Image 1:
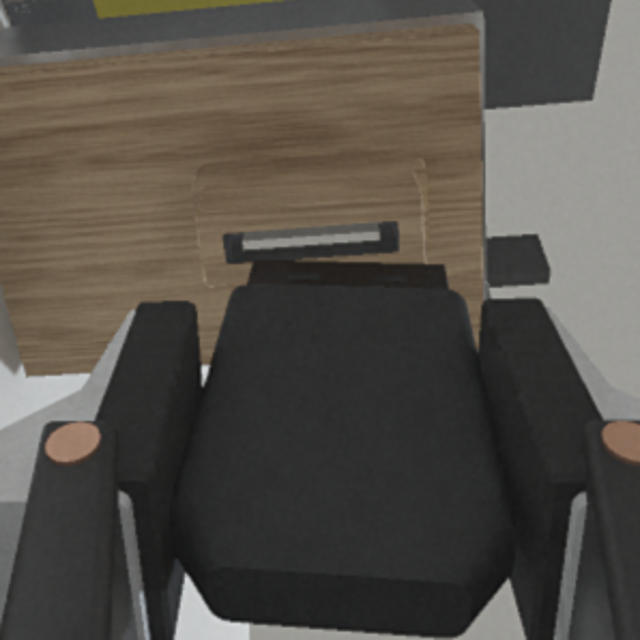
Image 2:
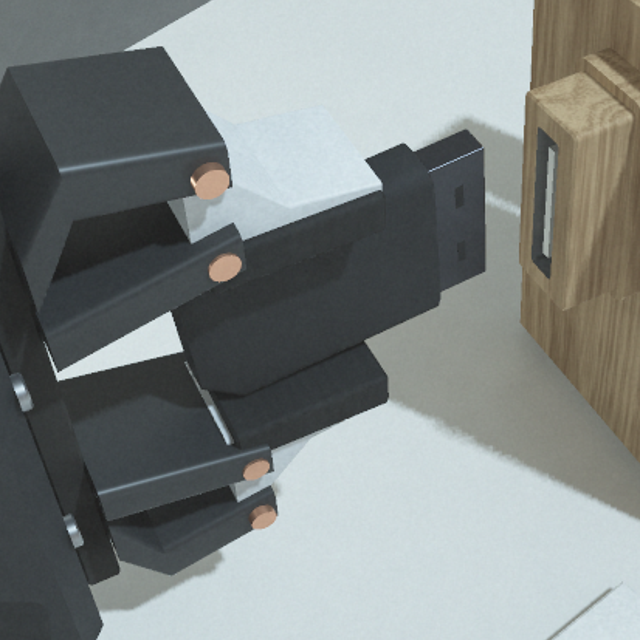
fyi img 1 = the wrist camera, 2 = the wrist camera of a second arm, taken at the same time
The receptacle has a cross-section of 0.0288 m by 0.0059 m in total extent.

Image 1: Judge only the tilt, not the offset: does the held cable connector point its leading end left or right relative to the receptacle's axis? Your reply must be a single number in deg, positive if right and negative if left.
3.8
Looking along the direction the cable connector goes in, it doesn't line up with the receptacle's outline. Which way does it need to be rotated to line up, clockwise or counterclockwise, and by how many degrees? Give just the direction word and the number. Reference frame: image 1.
counterclockwise 4.1
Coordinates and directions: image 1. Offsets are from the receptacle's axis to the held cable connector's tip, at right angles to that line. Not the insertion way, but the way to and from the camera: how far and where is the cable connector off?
1.0 mm too close to the camera
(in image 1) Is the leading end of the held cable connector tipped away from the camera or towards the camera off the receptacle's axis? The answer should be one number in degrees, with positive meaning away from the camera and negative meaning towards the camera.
-0.4
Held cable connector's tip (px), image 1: (347, 276)
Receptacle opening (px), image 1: (310, 243)
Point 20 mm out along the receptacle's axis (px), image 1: (310, 314)
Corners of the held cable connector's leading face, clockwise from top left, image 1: (252, 258), (445, 263), (443, 293), (254, 288)
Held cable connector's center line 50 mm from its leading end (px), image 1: (335, 595)
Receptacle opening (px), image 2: (544, 206)
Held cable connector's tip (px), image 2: (477, 202)
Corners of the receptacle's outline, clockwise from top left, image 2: (537, 125), (558, 145), (550, 281), (531, 260)
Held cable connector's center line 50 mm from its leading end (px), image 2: (186, 333)
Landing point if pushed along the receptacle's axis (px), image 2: (543, 177)
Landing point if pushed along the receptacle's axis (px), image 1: (344, 236)
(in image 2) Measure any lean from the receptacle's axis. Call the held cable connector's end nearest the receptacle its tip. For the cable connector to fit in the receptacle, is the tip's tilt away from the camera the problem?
No
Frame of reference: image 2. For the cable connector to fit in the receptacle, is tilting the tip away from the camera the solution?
Yes
